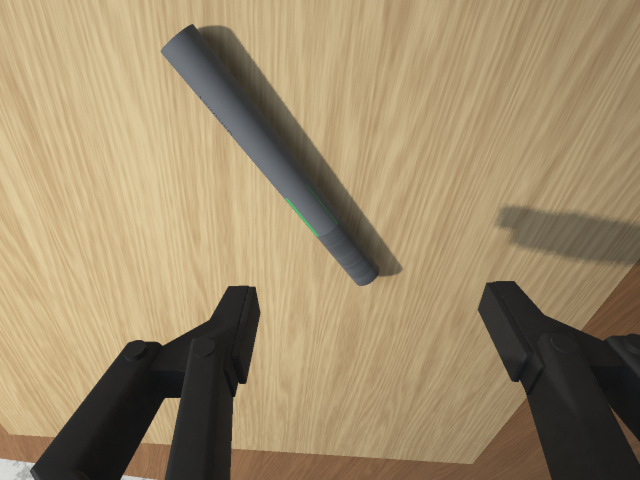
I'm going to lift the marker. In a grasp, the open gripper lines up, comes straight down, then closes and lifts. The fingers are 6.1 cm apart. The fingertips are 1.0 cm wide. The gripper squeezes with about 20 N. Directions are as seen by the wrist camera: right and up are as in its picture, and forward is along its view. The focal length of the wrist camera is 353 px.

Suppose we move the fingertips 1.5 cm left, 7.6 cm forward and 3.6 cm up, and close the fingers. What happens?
It's held firmly, and lifts cleanly.

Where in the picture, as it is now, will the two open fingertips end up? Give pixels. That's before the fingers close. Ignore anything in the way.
[254, 200] and [378, 197]

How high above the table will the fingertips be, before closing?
0.5 cm
